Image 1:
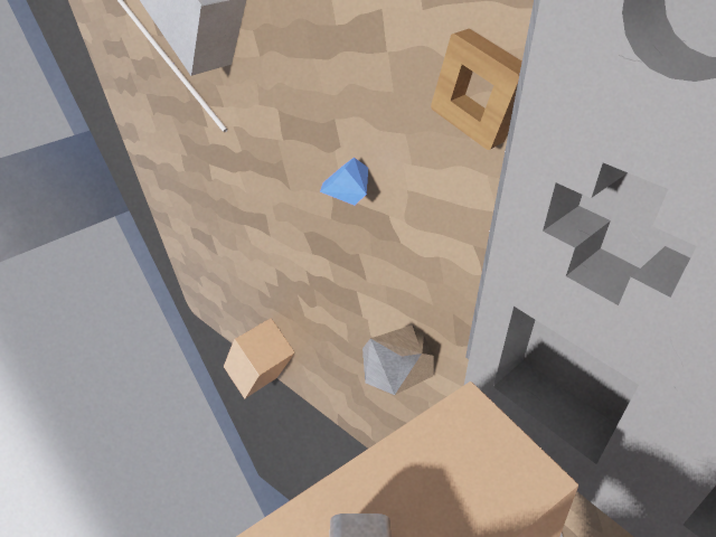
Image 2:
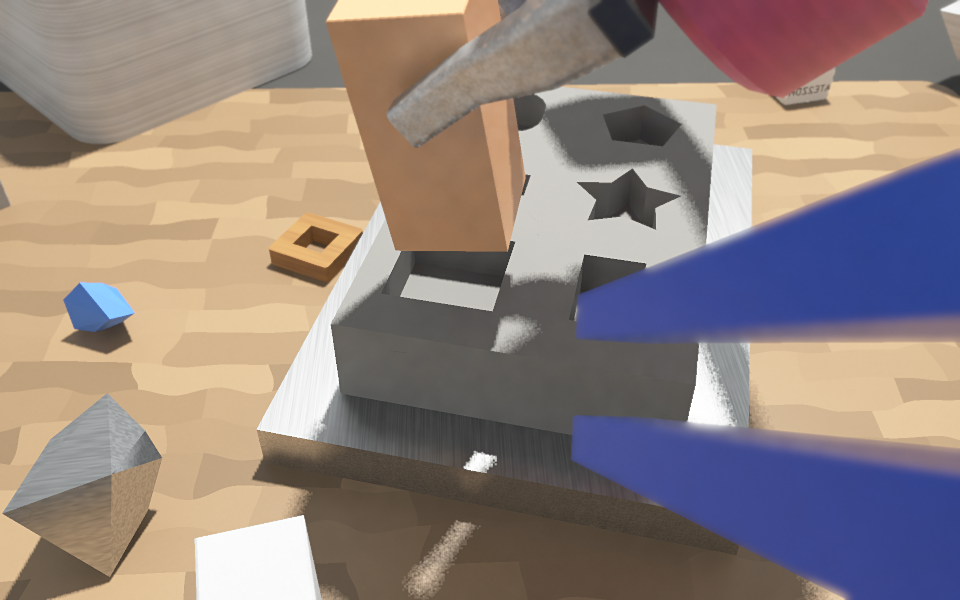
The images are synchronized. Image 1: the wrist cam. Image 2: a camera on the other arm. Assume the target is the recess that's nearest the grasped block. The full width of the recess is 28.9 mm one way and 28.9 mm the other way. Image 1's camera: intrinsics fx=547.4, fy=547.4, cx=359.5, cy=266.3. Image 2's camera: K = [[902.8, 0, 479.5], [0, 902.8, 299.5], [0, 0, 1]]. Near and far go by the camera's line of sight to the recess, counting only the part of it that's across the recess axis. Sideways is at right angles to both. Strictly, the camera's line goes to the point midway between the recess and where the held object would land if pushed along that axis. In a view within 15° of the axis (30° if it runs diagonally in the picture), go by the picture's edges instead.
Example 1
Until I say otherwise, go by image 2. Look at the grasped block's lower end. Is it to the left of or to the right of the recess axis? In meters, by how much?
0.003 m right
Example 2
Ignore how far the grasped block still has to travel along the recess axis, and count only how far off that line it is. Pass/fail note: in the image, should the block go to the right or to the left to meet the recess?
To the left
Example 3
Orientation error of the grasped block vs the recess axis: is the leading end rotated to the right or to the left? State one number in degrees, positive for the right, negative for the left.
10
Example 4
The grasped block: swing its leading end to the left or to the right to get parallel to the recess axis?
left
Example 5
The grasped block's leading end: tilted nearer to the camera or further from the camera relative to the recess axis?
further
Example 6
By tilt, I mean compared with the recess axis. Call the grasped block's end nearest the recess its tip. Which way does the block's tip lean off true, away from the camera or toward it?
Away
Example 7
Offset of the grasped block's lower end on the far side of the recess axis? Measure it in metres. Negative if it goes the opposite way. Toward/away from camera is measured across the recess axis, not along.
-0.005
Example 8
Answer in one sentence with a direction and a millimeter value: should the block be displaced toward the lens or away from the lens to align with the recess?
It should be displaced 5 mm away from the lens.
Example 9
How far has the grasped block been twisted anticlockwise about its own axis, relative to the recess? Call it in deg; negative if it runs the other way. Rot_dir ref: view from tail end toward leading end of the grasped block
2
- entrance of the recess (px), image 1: [555, 386]
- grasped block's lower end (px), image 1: [514, 464]
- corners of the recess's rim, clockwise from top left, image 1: [513, 305], [638, 384], [596, 464], [493, 386]
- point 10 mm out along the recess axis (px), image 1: [529, 411]
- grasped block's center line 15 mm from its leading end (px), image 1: [457, 506]
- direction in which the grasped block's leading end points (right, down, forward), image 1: [0.83, -0.43, 0.36]
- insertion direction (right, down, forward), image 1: [0.74, -0.43, 0.51]
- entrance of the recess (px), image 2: [450, 266]
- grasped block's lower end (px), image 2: [462, 214]
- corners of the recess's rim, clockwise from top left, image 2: [412, 226], [515, 241], [492, 311], [380, 293]
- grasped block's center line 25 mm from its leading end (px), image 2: [443, 128]
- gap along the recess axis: 0.020 m
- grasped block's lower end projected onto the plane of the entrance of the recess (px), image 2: [463, 277]
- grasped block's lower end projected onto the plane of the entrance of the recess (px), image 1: [568, 407]
